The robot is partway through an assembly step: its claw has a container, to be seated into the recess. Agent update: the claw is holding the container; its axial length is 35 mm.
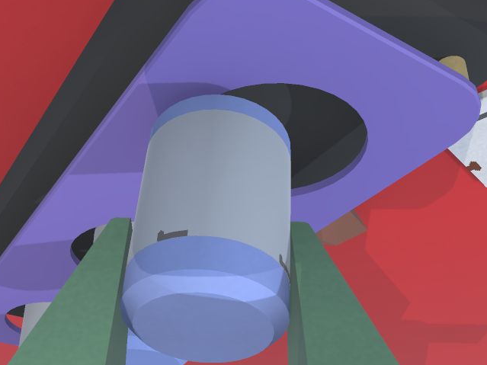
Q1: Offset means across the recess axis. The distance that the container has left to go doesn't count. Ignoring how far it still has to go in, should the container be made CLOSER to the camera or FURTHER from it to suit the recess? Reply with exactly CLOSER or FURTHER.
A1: FURTHER

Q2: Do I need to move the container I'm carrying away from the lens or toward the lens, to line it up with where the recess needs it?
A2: I need to move it away from the lens.

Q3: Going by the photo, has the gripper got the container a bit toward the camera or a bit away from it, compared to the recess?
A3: A bit toward the camera, 5.7 mm.

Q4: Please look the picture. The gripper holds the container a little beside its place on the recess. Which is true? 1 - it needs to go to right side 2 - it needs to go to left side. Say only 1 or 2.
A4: 1

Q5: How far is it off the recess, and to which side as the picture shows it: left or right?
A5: 8.5 mm to the left

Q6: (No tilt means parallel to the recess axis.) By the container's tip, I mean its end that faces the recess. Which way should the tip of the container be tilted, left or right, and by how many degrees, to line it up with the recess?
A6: Left, 3 degrees

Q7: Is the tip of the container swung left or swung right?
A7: It's swung right.

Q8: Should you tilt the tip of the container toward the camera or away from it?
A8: toward

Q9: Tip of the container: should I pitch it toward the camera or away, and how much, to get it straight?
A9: Toward, 8°

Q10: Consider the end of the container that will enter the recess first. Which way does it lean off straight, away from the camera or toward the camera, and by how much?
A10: Away from the camera, 8°
